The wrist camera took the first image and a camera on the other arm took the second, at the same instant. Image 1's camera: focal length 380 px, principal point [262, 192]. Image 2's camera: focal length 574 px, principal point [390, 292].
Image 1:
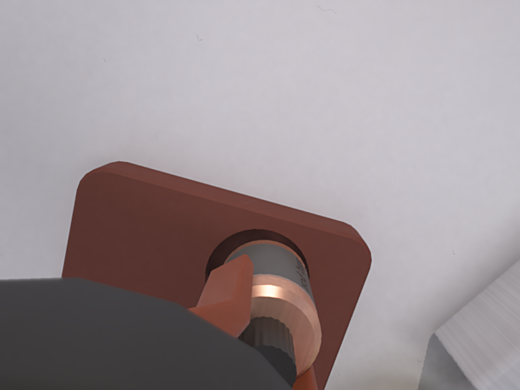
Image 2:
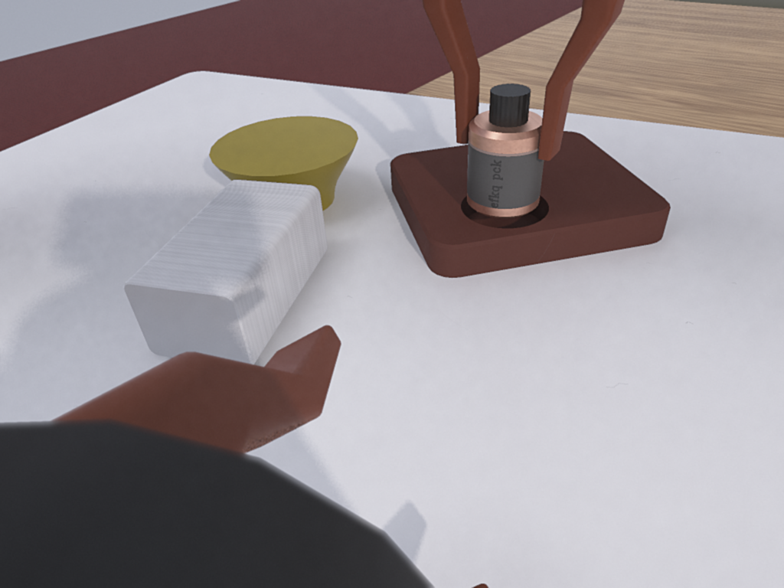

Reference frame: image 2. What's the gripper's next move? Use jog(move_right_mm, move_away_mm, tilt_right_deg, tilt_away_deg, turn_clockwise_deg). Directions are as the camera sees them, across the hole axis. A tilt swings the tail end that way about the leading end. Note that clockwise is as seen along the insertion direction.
jog(1.0, 2.6, 0, 0, 0)
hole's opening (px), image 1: [257, 278]
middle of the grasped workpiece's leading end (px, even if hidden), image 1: [263, 278]
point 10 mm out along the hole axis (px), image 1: [256, 291]
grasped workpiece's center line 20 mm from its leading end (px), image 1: [263, 308]
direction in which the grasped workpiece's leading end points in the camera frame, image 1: [0.00, -0.23, 0.97]
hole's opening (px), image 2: [504, 206]
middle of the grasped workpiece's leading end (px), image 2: [502, 202]
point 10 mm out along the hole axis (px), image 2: [505, 185]
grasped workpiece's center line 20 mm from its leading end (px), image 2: [505, 160]
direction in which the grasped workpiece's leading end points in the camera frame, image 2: [0.05, 0.79, 0.61]
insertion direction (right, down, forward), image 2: [0.06, 0.79, 0.61]
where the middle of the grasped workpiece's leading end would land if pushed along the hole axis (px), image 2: [501, 208]
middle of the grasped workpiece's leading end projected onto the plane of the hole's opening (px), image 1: [263, 275]
